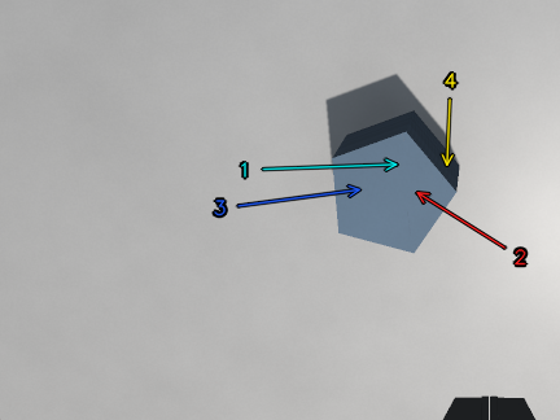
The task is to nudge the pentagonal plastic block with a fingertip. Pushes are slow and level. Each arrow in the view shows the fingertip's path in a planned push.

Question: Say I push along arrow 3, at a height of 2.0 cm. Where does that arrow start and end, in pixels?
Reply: From (238, 205) to (359, 189)

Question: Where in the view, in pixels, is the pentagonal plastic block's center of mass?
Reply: (394, 180)

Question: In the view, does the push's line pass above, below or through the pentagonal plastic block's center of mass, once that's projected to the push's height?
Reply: Through it

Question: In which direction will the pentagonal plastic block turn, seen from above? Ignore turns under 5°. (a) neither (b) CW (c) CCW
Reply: a
